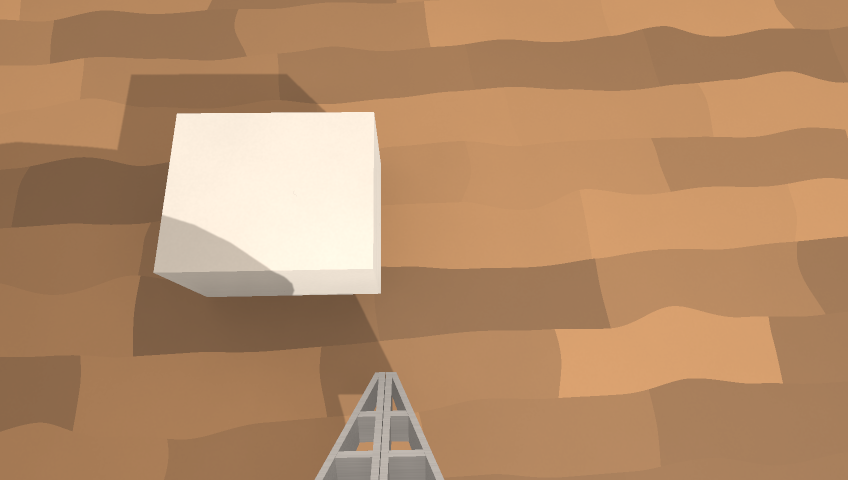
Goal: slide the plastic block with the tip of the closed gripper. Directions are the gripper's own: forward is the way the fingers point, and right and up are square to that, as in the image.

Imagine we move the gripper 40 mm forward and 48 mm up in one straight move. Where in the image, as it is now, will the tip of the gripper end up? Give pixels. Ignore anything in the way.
(386, 169)

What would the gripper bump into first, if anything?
The plastic block
